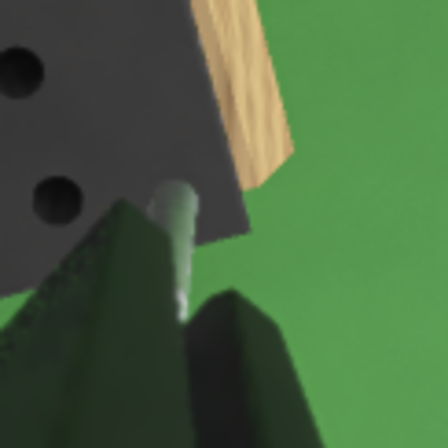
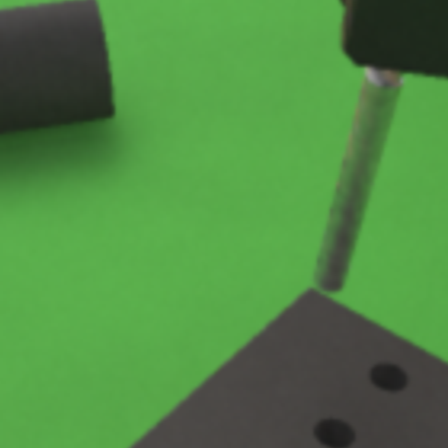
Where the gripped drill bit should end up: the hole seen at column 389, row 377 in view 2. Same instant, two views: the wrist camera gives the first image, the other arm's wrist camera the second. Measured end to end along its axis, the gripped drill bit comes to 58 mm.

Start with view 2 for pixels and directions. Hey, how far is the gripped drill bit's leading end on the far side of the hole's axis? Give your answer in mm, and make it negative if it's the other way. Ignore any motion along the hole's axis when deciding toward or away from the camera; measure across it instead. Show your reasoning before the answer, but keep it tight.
View 2: leading end at [328, 283], hole at [389, 377]
View 1: leading end at [174, 199], hole at [57, 201]
Let g be the gap along the axis, d the offset away from view 2's camera, and s the offset to the right in view 2
s ≈ -9.2 mm
In view 2 it looks 7.7 mm out along the axis: 0.76 g + 0.65 d + 0.03 s = 7.7
In view 1 it looks 9.2 mm across the axis (right is positive): 0.71 d - 0.7 s = 9.2
Solving: g = 7.2 mm, d = 3.9 mm
Answer: +3.9
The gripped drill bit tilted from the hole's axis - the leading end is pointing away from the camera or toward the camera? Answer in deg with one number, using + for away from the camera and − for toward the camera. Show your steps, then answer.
Leading end at [328, 283]
20 mm back along its center line: [370, 128]
If it were straight, that would be at [368, 117]
The difference has a component of 9.8 px toward the camera
At about 5.78 px/mm, that's 9.8 / 5.78 = 1.7 mm
Its tail end leans asin(1.7 / 20) = 5° that way, so its leading end points away from the camera
Answer: +5
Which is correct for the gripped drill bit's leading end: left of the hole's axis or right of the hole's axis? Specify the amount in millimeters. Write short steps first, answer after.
Leading end at [328, 283], hole at [389, 377]
Gap along the axis ≈ 7.1 mm
Pushed straight in, it lands at [315, 333]
Its miss has a component of 82.4 px left
Scale that way ≈ 8.95 px/mm
Offset = 82.4 / 8.95 = 9.2 mm
Answer: Left, 9.2 mm
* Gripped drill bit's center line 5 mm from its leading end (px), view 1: [171, 216]
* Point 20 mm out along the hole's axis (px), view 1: [45, 287]
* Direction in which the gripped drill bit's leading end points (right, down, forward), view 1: [0.07, -0.36, 0.93]
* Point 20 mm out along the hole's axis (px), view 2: [436, 227]
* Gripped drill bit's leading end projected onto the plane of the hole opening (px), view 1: [171, 173]
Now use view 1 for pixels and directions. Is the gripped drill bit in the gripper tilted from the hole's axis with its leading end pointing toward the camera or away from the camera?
Away
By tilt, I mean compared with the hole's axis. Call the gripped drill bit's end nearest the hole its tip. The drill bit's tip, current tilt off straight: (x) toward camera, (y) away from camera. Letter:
y
